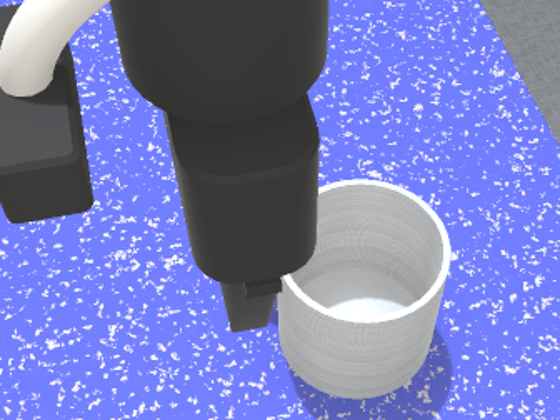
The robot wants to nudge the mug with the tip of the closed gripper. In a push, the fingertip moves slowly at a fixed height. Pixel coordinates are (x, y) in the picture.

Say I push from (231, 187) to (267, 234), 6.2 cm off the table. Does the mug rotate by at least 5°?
Yes.
